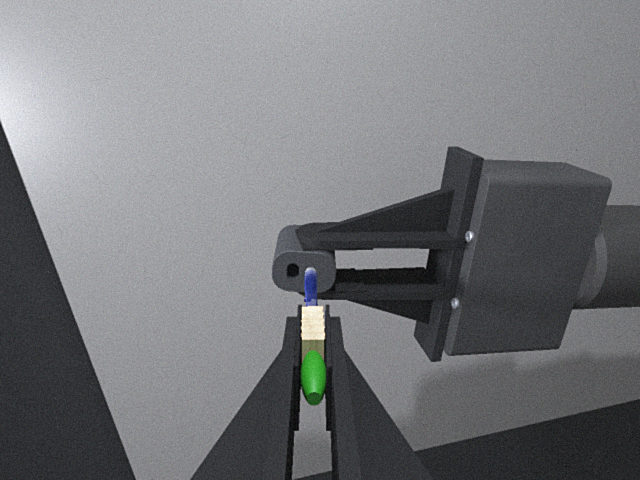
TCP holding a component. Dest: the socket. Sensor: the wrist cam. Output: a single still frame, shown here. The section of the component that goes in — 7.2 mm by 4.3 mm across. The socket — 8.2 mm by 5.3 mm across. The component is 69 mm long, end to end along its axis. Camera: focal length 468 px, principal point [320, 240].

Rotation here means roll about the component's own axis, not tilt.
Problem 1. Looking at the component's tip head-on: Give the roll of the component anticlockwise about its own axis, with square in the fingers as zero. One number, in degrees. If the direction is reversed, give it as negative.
0
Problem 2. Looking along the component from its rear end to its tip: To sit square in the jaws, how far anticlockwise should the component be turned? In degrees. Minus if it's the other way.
0
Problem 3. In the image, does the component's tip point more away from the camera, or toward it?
Away
